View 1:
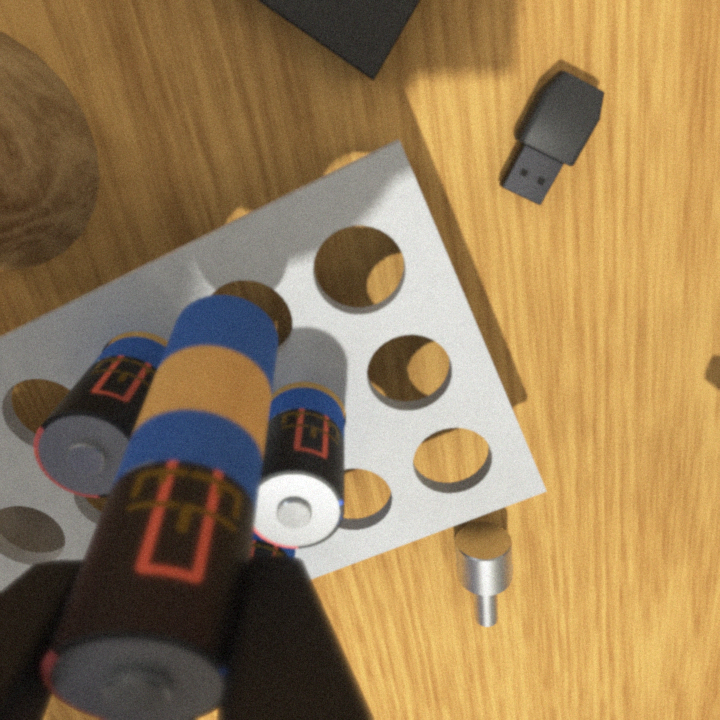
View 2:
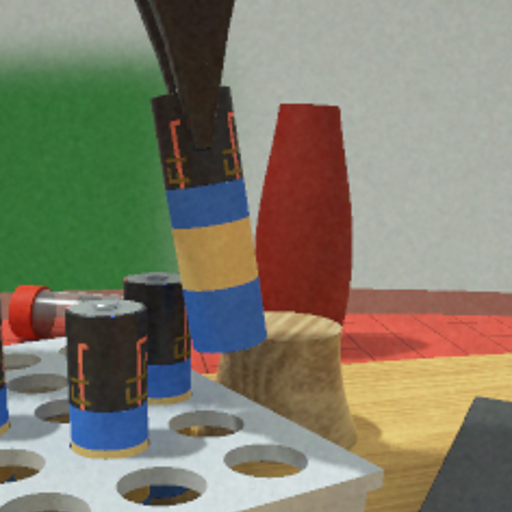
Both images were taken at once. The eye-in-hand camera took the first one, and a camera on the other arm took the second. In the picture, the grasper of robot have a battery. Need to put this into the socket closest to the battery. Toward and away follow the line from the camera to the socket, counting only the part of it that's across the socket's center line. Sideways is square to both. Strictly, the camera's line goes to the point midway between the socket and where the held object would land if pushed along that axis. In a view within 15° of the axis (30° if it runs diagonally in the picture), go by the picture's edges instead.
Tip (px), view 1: (226, 338)
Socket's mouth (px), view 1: (247, 322)
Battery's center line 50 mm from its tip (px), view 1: (175, 539)
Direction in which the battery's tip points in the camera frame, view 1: [-0.03, -0.59, 0.81]
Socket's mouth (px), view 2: (206, 423)
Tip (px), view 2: (230, 342)
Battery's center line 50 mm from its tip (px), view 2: (201, 164)
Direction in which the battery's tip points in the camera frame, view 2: [0.14, 0.91, 0.39]
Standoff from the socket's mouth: 24.2 mm
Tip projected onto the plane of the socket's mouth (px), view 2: (228, 422)
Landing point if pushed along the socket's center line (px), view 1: (244, 297)
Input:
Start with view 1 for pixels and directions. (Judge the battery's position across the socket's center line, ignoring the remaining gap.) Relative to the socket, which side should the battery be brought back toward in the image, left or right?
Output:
Right
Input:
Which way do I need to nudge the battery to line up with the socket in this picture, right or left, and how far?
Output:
Right, 3.0 mm
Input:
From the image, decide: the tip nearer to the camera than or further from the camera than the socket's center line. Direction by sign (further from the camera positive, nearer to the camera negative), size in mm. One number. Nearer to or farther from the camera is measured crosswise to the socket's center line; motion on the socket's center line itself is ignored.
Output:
-5.8
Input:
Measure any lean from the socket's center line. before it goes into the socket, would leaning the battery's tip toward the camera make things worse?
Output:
yes
